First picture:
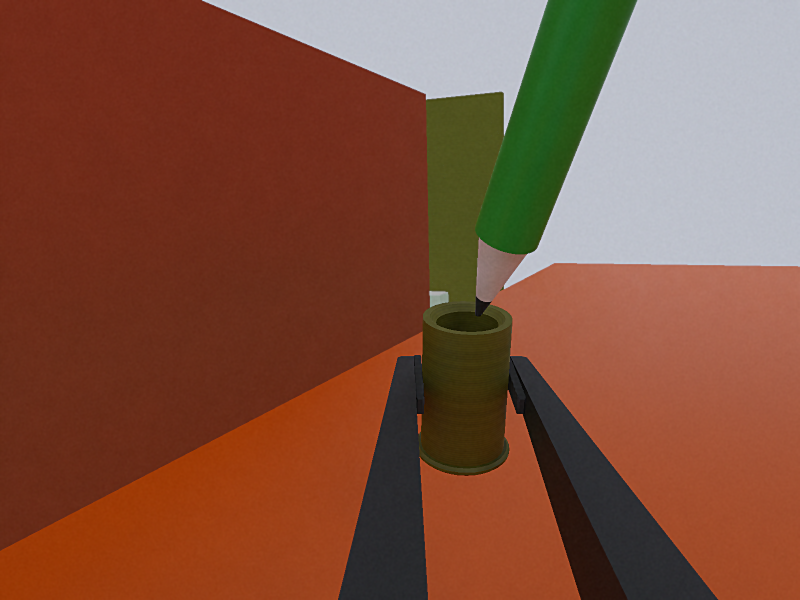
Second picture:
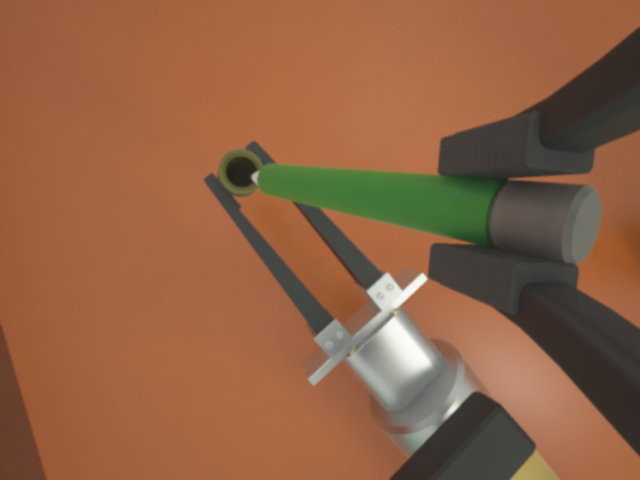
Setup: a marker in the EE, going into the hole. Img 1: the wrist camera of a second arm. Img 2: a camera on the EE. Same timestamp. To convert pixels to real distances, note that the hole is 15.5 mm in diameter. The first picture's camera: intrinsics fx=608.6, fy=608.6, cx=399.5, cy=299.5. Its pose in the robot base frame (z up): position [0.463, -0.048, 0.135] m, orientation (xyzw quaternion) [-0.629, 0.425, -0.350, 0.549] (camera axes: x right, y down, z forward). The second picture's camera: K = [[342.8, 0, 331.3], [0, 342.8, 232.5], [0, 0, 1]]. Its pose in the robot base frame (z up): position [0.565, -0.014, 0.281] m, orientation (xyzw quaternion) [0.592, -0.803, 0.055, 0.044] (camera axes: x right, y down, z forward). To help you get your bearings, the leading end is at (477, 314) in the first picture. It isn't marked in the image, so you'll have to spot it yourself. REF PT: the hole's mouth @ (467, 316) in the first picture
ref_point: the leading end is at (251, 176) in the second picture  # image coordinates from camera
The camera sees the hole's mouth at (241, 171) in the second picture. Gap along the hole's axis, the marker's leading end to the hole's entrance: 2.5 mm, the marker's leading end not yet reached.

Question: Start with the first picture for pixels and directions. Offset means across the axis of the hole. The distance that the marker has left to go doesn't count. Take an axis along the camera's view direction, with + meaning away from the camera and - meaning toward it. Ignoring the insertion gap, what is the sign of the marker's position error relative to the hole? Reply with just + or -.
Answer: -

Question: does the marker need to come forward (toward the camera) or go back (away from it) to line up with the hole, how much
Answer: back, 4 mm

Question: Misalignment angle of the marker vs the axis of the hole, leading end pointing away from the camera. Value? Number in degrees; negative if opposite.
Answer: 16

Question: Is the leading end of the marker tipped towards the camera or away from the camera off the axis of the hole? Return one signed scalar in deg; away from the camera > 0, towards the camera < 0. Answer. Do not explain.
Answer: 16

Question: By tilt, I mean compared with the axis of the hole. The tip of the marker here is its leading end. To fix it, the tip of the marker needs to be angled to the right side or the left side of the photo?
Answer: It needs to be angled to the right side.

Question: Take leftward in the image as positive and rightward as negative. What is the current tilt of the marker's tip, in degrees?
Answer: 14°
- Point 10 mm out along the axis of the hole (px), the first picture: (469, 278)
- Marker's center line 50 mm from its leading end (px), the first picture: (549, 116)
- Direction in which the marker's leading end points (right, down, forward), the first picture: [-0.20, 0.77, 0.60]
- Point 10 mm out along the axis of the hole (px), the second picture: (242, 170)
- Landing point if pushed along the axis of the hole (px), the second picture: (251, 177)
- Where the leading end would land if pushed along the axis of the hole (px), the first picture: (477, 324)

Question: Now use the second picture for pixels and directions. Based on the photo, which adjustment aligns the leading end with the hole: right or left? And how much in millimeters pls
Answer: Left, 4 mm

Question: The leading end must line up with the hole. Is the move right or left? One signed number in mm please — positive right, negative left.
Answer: -4
